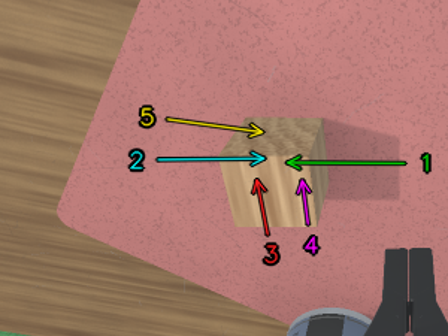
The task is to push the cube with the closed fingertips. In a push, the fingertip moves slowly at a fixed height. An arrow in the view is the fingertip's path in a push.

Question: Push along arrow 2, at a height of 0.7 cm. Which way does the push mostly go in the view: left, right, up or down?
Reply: right

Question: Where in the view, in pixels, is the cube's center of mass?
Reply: [280, 170]

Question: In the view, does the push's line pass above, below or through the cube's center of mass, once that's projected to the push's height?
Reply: Through it

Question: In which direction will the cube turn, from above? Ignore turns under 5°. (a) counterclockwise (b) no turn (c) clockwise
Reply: b
